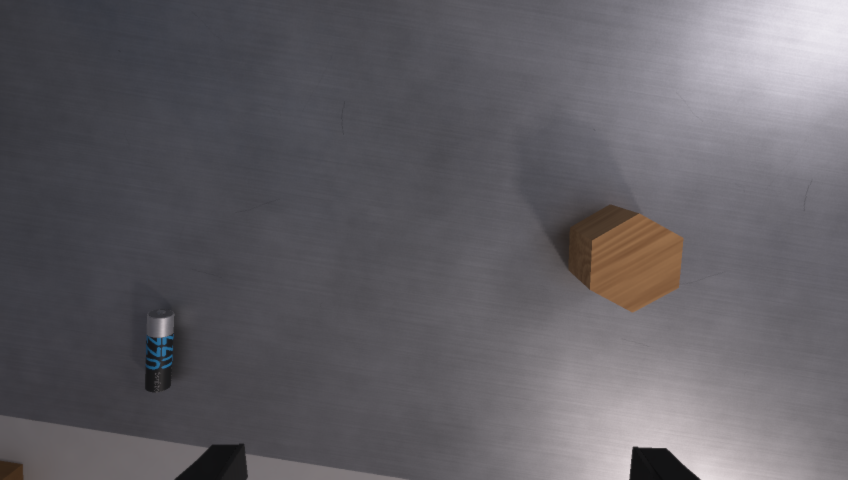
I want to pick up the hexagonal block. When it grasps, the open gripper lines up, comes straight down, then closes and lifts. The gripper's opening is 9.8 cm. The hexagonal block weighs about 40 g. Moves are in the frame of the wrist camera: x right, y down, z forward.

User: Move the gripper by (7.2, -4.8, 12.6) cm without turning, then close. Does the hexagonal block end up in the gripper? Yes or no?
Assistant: No

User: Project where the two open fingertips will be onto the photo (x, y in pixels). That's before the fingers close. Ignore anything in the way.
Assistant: (470, 255) and (651, 254)

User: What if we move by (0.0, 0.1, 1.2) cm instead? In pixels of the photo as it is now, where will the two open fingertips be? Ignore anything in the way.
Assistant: (264, 441) and (609, 443)

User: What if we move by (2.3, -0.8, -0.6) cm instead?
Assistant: (331, 442) and (741, 445)

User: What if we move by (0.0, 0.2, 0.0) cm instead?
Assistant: (246, 466) and (630, 469)
